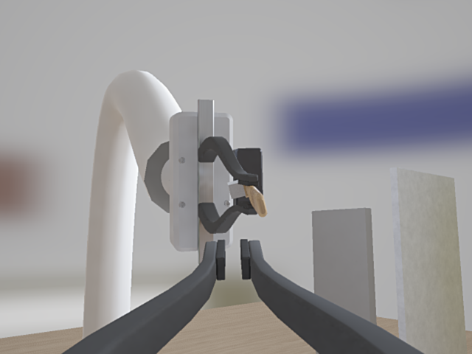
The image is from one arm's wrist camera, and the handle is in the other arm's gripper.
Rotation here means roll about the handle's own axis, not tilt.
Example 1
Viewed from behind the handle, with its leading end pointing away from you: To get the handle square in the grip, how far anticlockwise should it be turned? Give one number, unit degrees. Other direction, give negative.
+14
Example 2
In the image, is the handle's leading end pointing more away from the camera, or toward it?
Toward
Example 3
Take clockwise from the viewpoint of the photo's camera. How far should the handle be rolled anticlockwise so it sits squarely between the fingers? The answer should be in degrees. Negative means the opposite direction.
-14
